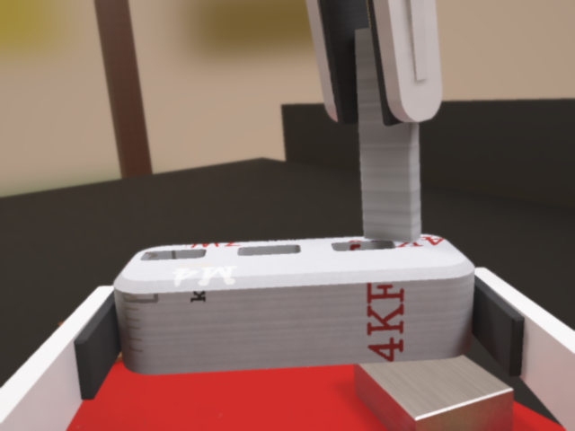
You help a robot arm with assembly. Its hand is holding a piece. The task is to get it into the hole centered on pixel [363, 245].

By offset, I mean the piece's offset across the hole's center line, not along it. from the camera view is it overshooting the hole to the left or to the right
to the right
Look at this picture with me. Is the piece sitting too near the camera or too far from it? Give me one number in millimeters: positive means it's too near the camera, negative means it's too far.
-4.9 mm
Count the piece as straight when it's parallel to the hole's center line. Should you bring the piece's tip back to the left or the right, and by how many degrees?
The left, 2°
